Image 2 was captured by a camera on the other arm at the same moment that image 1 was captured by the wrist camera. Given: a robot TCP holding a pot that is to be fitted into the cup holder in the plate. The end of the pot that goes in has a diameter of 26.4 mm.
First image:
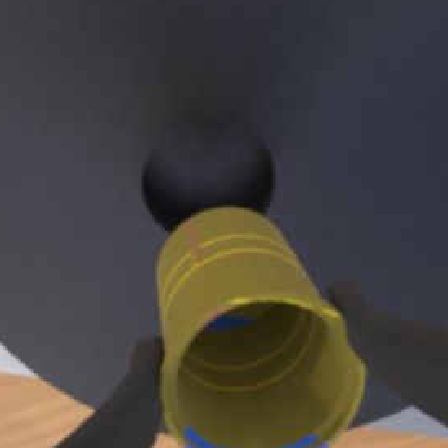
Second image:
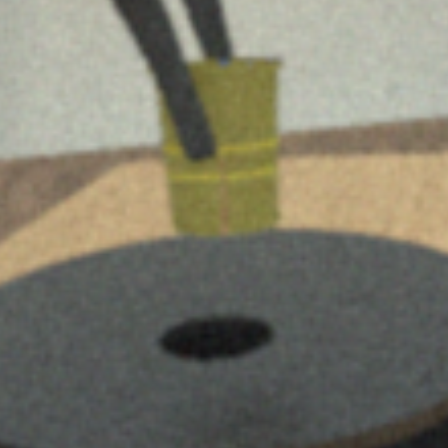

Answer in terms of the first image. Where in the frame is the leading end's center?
[224, 270]
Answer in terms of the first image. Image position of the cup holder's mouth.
[208, 182]
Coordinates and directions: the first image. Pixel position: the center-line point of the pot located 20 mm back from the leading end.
[243, 324]
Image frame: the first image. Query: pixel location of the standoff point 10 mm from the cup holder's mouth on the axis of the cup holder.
[212, 200]
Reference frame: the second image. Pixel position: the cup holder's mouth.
[216, 337]
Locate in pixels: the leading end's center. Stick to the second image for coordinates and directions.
[226, 223]
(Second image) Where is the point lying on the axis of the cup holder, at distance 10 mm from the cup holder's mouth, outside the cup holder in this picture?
[212, 300]
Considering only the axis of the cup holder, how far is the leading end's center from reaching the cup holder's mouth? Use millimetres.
30.6 mm
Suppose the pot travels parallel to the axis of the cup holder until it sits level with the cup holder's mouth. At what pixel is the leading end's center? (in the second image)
[236, 338]
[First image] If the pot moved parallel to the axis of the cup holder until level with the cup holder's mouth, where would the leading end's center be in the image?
[212, 205]
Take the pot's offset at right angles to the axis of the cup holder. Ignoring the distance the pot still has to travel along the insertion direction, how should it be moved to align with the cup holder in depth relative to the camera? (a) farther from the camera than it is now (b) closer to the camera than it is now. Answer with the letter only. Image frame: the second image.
a
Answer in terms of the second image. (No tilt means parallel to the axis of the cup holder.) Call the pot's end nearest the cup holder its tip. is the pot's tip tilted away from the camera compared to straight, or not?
no
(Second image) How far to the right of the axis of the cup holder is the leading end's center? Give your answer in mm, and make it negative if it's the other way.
5.1
